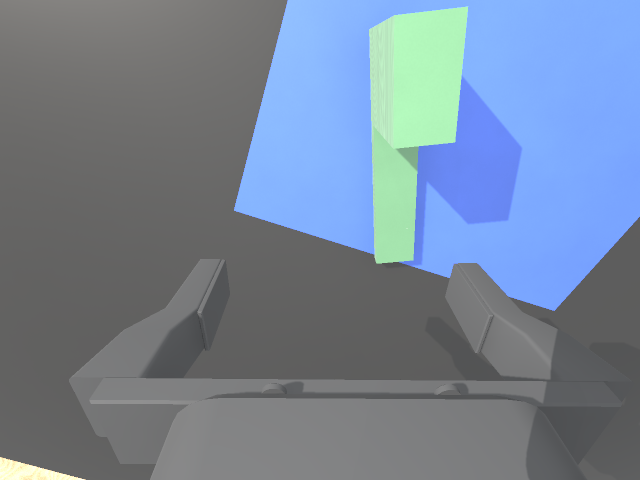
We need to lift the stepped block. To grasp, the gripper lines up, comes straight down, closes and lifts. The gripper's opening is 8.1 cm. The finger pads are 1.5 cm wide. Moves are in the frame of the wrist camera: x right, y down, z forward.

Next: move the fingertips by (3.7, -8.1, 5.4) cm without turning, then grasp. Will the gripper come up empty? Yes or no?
No
